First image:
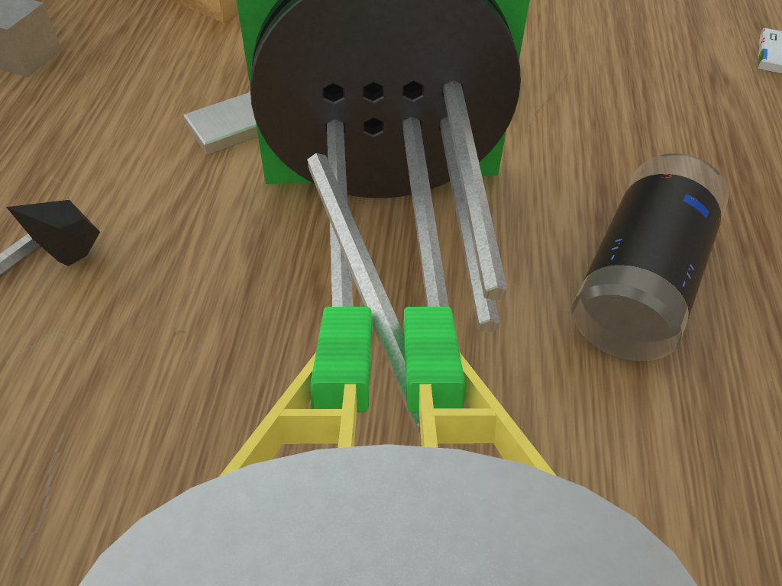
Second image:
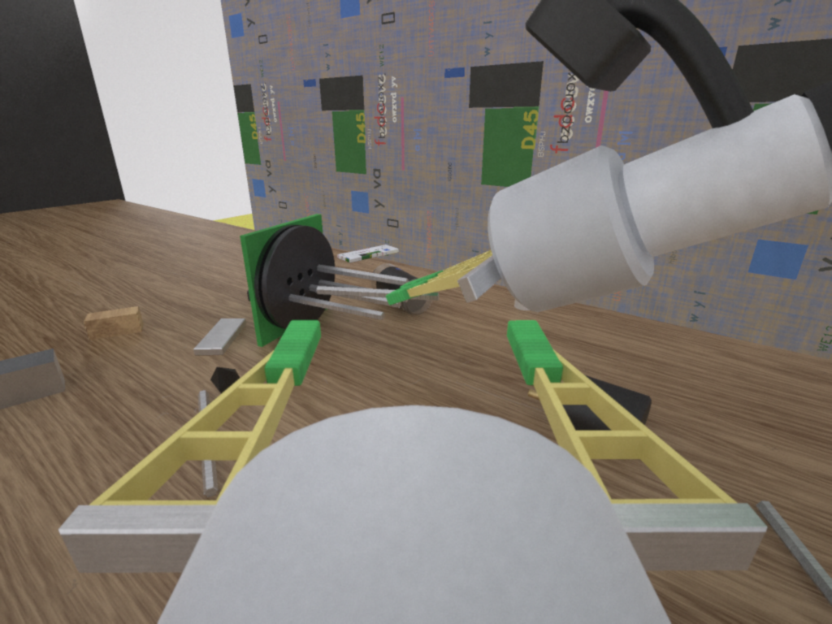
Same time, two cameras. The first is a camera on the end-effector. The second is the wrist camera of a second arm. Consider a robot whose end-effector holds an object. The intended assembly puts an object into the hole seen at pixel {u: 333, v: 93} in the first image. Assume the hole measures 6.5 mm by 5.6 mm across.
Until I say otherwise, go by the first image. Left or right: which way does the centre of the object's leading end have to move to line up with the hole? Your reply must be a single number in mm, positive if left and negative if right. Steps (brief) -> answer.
Tip at (316, 160), hole at (333, 93)
Gap along the axis ≈ 28.6 mm
Pushed straight in, it lands at (315, 94)
Its miss has a component of 17.9 px left
Scale that way ≈ 3.47 px/mm
Offset = 17.9 / 3.47 = 5.2 mm
Answer: -5.2
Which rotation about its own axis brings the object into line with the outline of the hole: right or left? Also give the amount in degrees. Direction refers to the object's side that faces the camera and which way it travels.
right, 1 deg
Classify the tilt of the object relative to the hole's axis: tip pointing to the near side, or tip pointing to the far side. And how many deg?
far side, 1 deg
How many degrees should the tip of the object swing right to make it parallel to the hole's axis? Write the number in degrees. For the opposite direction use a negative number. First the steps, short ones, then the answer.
Tip at (316, 160)
50 mm back along its center line: (375, 300)
If it were straight, that would be at (319, 311)
The difference has a component of 56.7 px right
At about 4.52 px/mm, that's 56.7 / 4.52 = 12.5 mm
Its tail end leans asin(12.5 / 50) = 14° that way, so its tip points left
Answer: 14
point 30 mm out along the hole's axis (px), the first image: (336, 163)
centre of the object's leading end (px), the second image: (317, 290)
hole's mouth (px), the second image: (290, 281)
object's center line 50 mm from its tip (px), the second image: (388, 293)
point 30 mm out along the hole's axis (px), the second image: (324, 287)
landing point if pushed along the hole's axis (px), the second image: (285, 283)
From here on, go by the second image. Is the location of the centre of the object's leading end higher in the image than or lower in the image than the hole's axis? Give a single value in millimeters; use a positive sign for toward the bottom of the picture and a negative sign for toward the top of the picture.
2.4
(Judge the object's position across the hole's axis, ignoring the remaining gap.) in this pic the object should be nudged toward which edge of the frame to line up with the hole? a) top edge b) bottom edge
a
